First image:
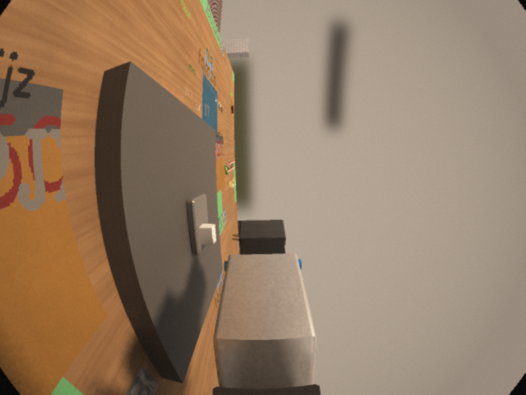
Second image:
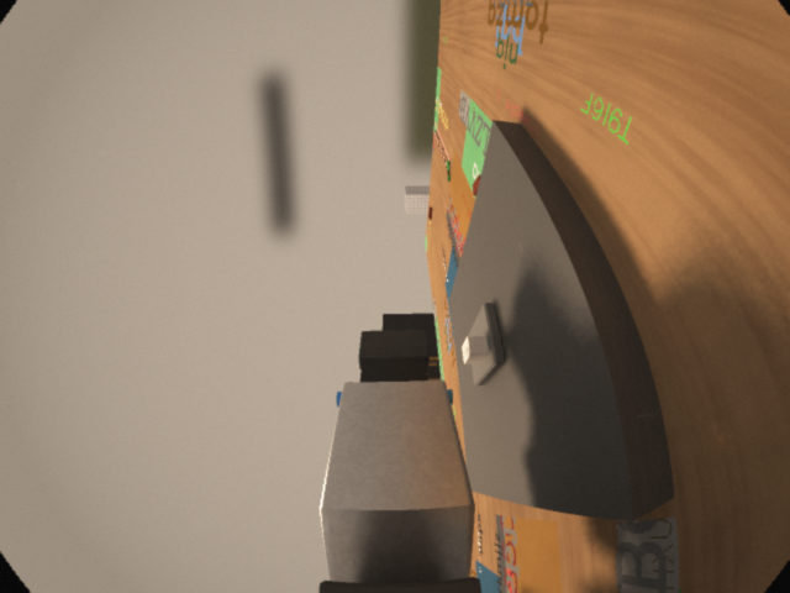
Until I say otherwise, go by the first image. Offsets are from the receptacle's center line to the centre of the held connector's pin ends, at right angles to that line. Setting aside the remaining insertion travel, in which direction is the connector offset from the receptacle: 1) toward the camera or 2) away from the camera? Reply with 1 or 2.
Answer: 1

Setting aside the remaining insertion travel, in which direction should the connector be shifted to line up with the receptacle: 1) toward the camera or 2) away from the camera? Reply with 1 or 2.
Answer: 2

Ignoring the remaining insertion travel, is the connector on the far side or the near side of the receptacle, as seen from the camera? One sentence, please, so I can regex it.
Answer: It is on the near side.

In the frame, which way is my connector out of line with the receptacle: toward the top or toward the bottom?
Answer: bottom
